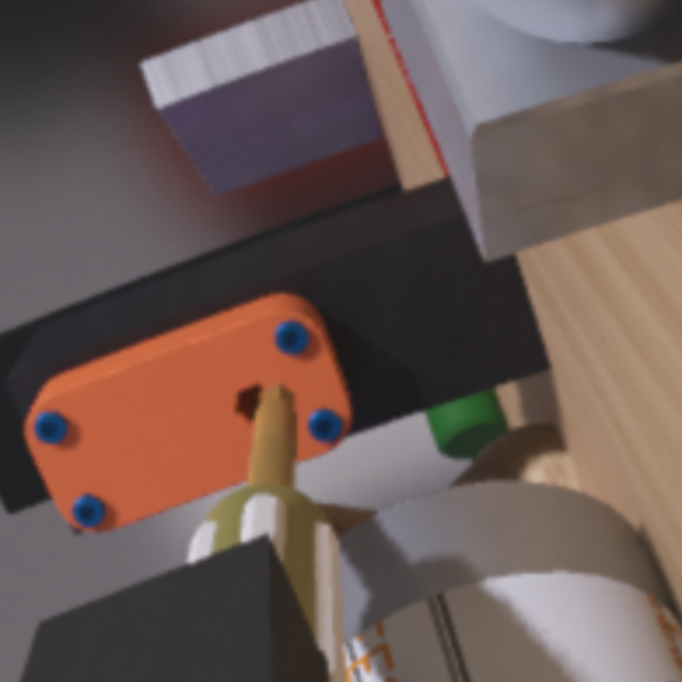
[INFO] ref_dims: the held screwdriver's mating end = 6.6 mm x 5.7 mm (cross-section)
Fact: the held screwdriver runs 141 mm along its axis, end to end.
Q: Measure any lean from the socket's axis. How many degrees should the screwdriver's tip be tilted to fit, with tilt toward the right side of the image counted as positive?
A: -2°
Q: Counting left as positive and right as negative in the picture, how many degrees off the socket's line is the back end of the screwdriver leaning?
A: 2°
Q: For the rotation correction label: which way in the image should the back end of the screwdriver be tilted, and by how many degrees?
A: Right, 2°
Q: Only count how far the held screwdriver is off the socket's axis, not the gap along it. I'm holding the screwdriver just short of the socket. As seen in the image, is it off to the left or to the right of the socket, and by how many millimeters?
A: To the right, 3.8 mm
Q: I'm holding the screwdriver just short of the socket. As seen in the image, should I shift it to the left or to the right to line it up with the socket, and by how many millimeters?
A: To the left, 3.8 mm
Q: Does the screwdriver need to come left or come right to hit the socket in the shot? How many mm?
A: Left, 3.8 mm
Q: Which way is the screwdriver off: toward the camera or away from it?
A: Toward the camera, 5.5 mm.
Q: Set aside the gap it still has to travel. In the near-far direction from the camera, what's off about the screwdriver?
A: It's too near the camera.
